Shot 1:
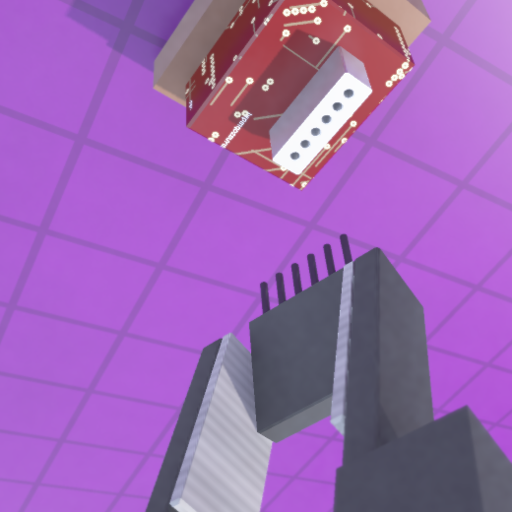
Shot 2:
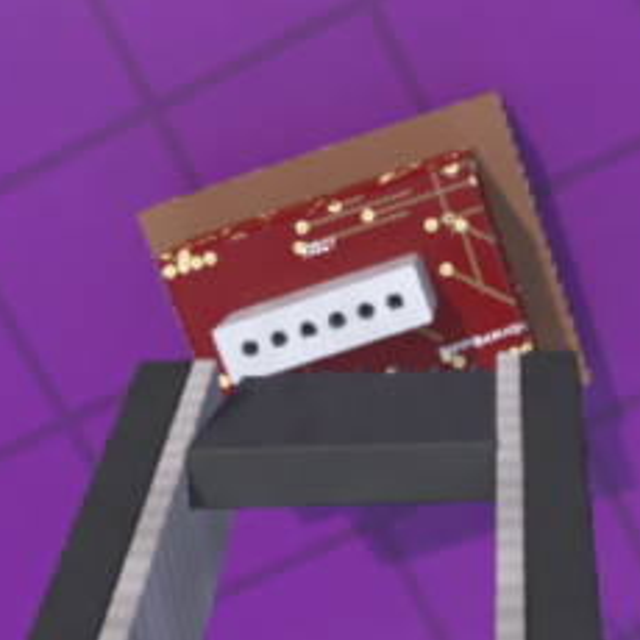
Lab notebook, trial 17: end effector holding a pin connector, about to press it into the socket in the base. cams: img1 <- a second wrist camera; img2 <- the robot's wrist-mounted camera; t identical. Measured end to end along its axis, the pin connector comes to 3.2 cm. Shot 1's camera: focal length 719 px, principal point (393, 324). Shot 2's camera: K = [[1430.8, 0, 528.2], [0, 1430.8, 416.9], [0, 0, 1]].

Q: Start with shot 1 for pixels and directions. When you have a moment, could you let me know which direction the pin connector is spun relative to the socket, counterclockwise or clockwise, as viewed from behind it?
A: Clockwise
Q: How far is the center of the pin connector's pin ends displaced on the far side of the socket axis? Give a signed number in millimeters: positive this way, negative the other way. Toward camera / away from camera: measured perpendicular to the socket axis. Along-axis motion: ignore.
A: 5.8
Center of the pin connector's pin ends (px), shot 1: (302, 261)
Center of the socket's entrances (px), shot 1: (321, 126)
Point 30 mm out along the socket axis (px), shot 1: (342, 225)
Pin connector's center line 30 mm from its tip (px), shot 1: (323, 398)
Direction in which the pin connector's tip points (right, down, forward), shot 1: [-0.19, -0.75, 0.64]
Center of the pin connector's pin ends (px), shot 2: (382, 373)
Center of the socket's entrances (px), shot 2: (322, 325)
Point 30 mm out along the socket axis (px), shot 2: (280, 389)
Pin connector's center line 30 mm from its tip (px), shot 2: (344, 469)
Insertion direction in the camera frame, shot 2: [-0.01, -0.26, 0.97]
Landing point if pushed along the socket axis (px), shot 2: (406, 310)
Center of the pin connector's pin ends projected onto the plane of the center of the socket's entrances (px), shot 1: (286, 156)
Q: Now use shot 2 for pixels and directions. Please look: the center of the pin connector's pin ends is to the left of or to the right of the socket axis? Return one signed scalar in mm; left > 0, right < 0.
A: -9.6
